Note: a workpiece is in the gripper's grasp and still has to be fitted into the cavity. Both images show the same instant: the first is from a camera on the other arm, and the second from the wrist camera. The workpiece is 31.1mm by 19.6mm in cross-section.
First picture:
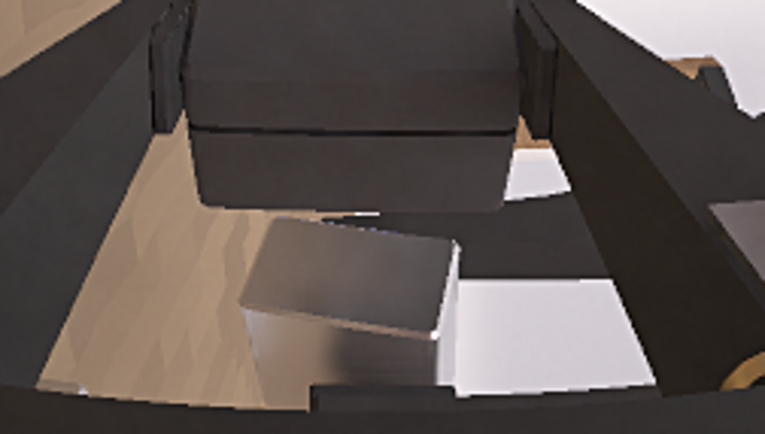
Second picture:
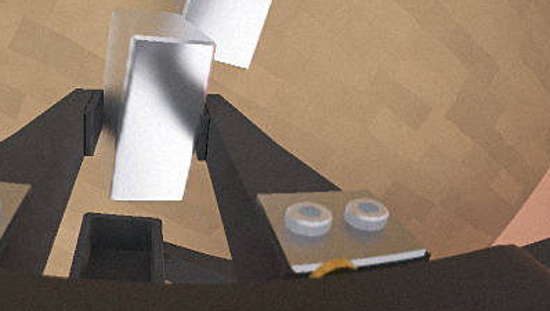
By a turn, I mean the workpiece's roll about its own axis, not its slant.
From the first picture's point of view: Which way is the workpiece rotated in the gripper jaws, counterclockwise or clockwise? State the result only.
clockwise
